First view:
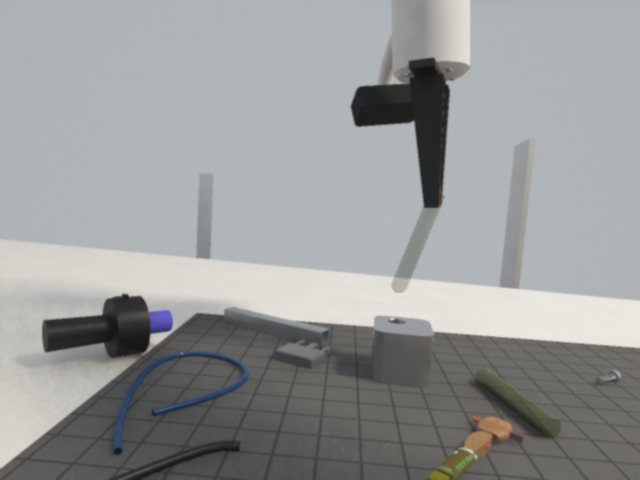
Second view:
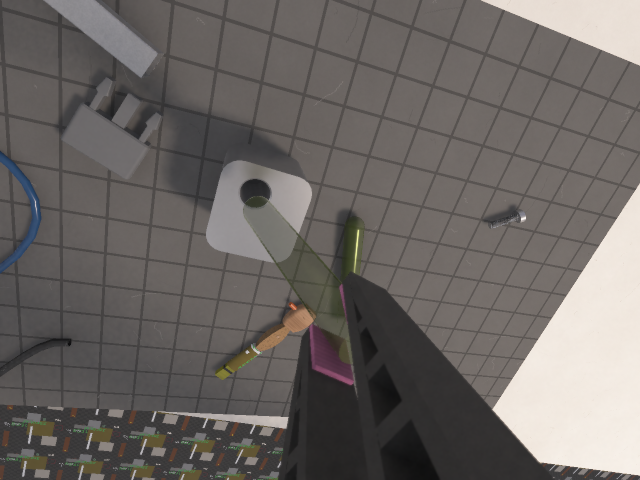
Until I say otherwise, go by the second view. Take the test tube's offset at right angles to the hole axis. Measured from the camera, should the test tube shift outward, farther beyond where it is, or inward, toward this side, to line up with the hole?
Outward

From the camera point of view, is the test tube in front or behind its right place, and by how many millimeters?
In front, 3.2 mm

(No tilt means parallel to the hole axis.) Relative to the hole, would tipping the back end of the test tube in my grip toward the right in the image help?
No

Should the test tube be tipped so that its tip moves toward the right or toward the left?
Its tip should move toward the right.

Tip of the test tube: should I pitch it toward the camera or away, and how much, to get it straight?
Away, 4°

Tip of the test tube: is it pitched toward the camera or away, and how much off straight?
Toward, 4°

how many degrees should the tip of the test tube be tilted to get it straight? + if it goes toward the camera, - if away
-4°

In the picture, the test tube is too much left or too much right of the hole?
Too much left

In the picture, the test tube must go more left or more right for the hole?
More right

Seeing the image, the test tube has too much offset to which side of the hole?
The left
